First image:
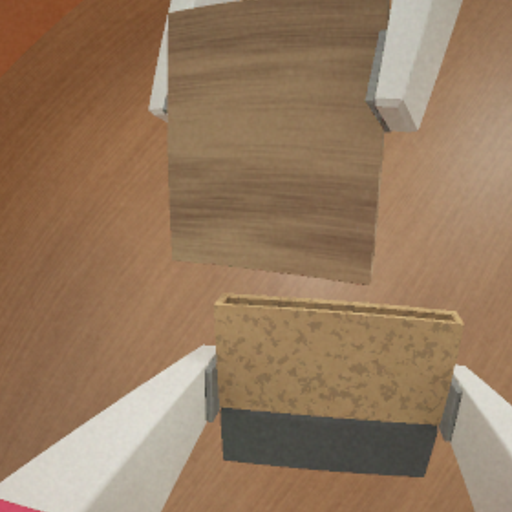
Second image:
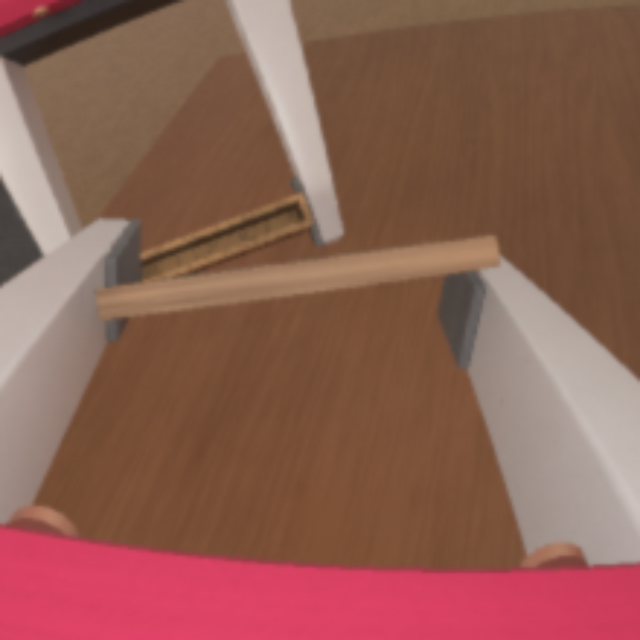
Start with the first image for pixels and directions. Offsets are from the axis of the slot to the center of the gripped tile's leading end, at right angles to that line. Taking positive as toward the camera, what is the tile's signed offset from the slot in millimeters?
-14.9 mm
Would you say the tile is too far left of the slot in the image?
Yes
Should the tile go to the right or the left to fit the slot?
It should go to the right.
